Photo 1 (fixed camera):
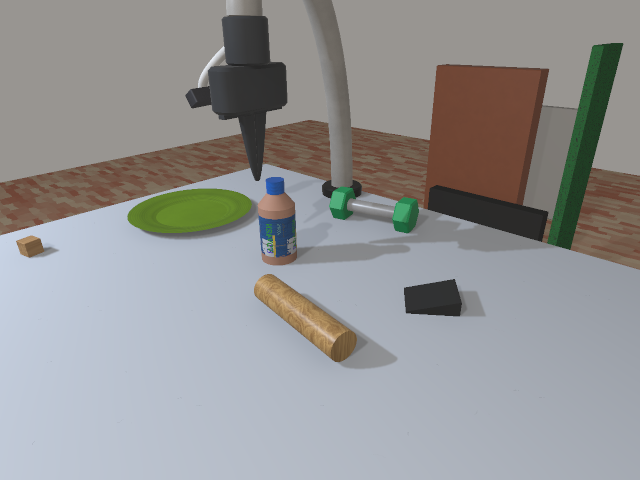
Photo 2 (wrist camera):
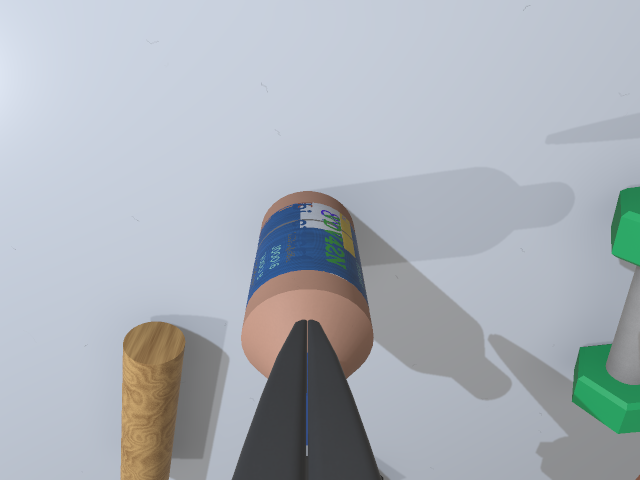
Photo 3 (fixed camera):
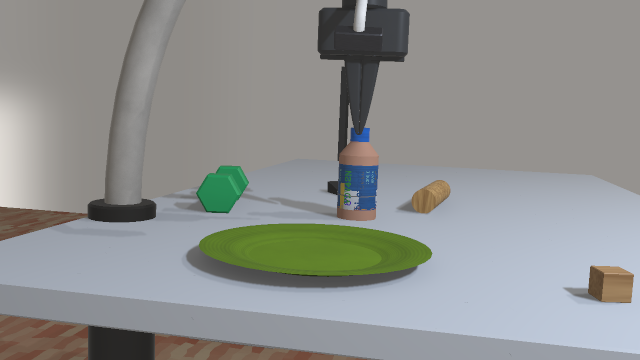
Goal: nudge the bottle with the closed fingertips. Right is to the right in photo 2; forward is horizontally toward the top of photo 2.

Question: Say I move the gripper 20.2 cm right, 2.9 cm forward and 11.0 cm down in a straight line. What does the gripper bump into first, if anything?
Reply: Nothing
